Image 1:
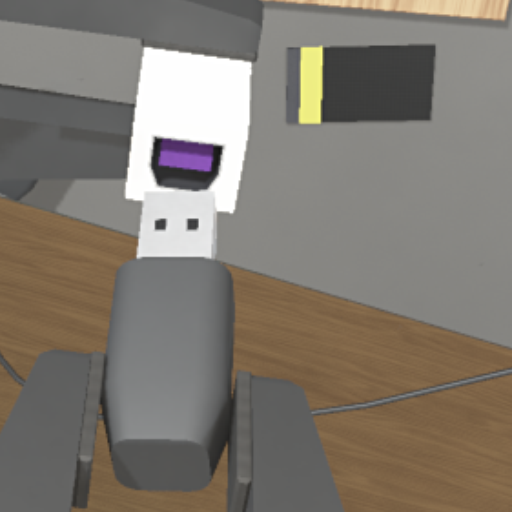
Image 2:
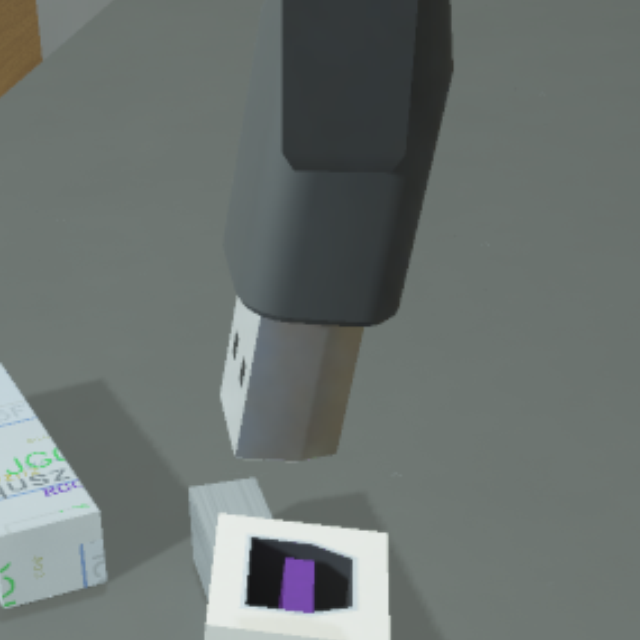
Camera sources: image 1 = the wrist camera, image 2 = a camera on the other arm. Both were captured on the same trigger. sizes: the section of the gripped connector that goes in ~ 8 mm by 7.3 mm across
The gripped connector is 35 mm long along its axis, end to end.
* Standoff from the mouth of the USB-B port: 0.012 m
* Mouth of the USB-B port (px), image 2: (300, 576)
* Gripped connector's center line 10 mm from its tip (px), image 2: (302, 307)
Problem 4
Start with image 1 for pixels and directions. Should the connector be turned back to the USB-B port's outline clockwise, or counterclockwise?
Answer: clockwise
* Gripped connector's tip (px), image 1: (182, 212)
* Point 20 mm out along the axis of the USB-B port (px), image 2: (335, 343)
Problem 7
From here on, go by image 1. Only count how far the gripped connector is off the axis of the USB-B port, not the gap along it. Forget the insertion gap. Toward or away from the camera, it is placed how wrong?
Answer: Too much toward the camera
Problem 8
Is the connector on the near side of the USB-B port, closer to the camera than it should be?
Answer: Yes
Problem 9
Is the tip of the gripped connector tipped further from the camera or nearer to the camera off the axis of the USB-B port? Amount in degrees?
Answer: Nearer, 3°
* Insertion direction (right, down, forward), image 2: [-0.07, 0.85, 0.53]
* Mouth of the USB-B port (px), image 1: (185, 165)
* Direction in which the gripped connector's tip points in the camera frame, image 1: [0.13, -0.63, 0.77]
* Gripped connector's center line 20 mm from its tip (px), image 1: (171, 346)
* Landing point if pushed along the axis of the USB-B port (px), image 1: (188, 146)
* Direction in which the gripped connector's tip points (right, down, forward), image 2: [-0.12, 0.84, 0.52]
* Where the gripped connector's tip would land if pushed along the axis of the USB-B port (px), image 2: (259, 571)
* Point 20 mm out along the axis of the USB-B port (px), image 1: (174, 277)
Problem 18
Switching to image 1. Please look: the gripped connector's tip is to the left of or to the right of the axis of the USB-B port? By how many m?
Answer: 0.000 m
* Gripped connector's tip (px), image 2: (278, 431)
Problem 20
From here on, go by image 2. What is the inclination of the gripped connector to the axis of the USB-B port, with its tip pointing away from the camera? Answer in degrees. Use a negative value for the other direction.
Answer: -1
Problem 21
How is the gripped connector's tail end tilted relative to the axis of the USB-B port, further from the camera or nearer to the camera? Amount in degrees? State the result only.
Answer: Further, 1°
